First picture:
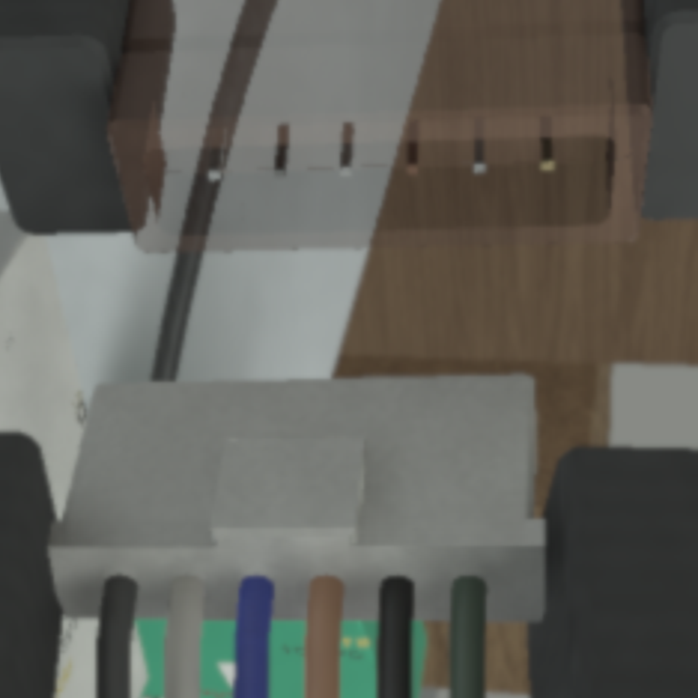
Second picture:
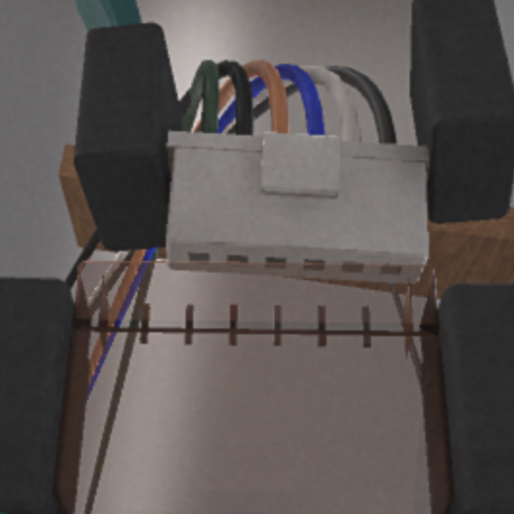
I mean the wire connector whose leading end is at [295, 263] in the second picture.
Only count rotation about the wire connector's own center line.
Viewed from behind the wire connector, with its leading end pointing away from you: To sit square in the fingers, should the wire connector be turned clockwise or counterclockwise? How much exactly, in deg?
8° clockwise

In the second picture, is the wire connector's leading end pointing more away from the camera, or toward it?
toward

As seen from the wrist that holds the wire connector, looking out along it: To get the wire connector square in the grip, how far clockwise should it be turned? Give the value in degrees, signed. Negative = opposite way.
8
